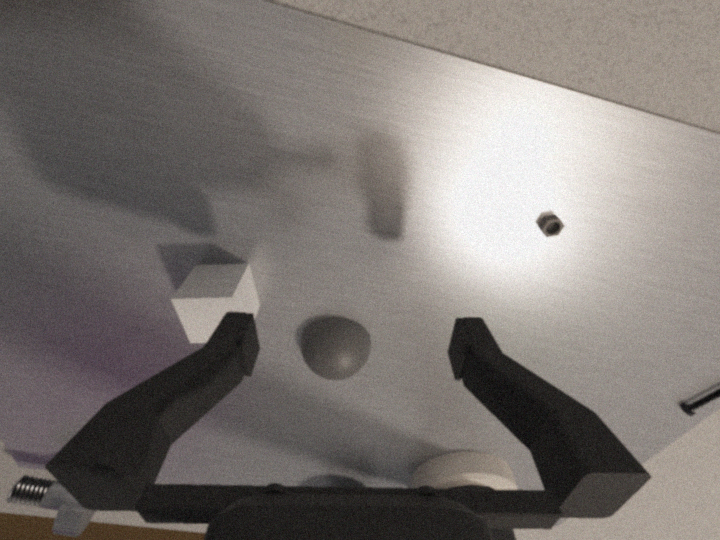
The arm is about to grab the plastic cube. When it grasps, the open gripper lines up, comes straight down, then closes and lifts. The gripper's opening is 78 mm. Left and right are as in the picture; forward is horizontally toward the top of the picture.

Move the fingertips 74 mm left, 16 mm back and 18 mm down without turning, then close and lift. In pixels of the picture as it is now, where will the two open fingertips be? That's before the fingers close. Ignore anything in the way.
(116, 327) and (282, 331)

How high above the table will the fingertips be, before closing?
35 mm

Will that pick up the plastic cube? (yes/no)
no
